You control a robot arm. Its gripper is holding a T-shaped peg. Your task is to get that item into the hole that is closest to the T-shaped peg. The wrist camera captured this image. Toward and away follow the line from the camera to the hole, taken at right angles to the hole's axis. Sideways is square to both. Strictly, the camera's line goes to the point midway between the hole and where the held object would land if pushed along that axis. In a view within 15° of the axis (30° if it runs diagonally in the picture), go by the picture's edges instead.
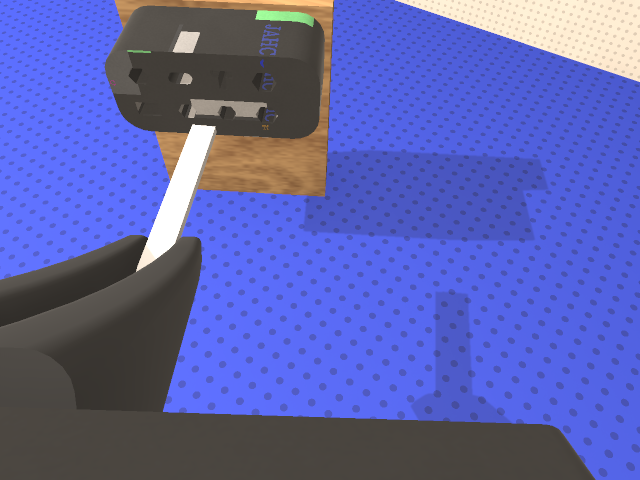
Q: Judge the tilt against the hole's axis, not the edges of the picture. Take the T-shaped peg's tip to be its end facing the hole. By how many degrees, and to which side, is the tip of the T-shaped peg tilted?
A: 2° to the right

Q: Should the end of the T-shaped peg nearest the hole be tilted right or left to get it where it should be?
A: left

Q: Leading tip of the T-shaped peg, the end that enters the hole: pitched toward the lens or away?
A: Toward the lens

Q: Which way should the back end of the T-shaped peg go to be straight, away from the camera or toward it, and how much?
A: Toward the camera, 2 degrees.
